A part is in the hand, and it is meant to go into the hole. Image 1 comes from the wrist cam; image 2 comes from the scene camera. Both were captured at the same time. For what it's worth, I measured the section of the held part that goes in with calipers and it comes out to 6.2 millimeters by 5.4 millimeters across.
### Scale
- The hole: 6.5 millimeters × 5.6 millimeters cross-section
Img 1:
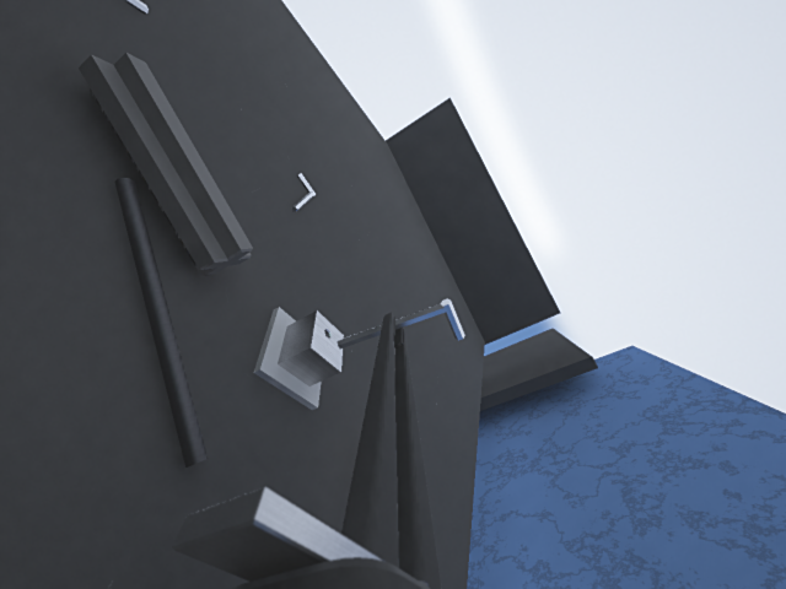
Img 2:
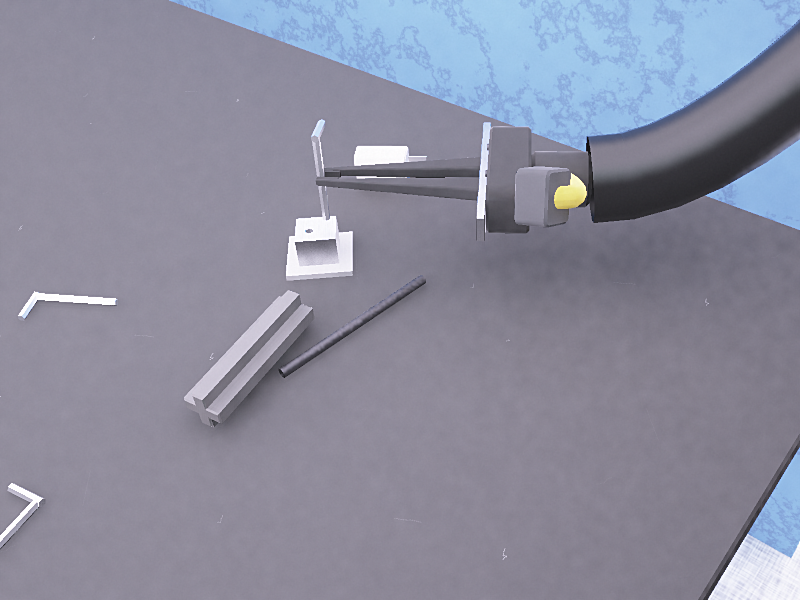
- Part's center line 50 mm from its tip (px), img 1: (413, 318)
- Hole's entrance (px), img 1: (328, 333)
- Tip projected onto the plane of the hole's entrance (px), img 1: (325, 351)
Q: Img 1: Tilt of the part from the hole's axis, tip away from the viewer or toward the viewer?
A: Toward
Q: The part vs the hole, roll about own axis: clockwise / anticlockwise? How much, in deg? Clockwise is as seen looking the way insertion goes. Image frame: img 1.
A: Hard to tell from this view: somewhere between 14° clockwise and 23° anticlockwise. A closer look or another angle would help.
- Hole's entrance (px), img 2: (309, 230)
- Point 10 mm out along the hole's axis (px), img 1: (340, 327)
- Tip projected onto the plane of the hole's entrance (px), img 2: (328, 229)
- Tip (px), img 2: (326, 219)
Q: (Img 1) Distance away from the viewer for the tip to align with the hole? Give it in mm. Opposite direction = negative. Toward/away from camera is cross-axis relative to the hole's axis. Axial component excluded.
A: 12.1
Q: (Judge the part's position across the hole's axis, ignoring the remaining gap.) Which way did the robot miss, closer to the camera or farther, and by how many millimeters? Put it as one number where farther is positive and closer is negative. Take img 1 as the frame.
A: -12.1 mm
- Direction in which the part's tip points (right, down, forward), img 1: [-0.92, 0.34, 0.19]
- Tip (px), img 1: (338, 344)
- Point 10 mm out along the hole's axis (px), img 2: (307, 220)
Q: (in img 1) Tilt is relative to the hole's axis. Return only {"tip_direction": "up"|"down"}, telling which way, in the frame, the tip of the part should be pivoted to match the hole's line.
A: {"tip_direction": "down"}
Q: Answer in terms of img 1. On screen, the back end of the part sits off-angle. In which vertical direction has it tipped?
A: Down
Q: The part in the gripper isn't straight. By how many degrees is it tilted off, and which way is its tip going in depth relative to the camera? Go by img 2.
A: 7°, tip toward the camera
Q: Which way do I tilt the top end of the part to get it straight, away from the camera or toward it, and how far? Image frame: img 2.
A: Toward the camera, 7 degrees
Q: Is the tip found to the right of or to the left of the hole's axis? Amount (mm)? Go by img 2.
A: Right, 15.1 mm
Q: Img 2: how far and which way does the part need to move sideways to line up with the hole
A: 15.1 mm left
